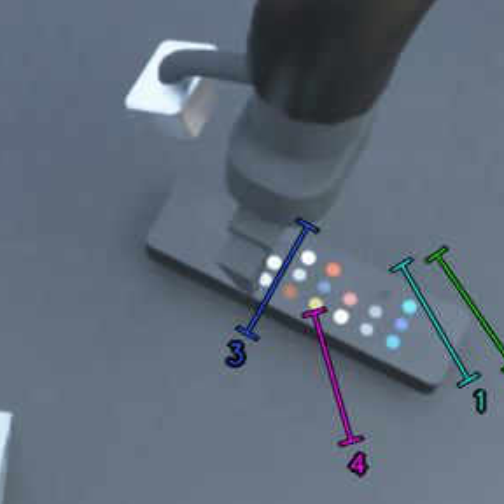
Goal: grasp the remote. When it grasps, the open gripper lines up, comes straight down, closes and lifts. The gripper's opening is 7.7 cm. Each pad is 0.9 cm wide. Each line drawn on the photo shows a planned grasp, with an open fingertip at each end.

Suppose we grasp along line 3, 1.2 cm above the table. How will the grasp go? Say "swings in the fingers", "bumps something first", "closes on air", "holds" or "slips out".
holds
